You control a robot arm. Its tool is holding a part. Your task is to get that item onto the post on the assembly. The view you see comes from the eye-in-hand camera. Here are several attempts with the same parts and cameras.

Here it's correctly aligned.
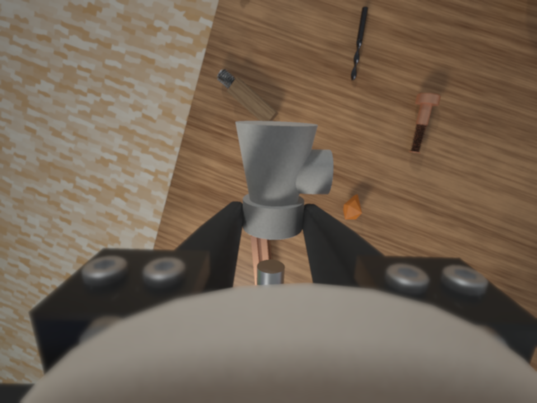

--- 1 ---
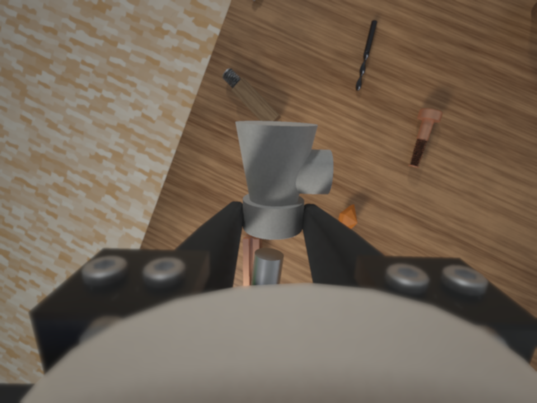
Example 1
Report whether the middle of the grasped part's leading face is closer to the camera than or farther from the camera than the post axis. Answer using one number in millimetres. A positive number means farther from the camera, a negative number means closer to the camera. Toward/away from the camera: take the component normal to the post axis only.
3.9

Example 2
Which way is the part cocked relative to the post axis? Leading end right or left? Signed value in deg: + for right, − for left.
5

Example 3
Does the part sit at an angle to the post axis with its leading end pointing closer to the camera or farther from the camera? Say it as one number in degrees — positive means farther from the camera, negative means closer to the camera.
3
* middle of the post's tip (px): (269,254)
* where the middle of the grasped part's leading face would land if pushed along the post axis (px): (269,249)

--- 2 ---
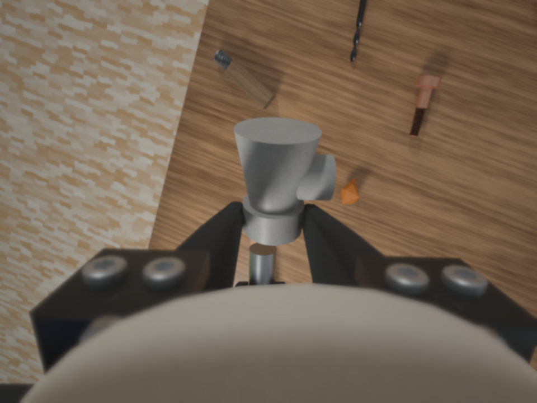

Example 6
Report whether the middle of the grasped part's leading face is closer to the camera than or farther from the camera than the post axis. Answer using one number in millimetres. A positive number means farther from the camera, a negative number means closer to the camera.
-1.9

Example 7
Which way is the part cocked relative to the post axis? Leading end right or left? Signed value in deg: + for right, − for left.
0

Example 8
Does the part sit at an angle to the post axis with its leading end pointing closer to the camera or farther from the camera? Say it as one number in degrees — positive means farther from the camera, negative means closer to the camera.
10
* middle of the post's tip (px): (263,248)
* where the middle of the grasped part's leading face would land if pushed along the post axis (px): (271,251)
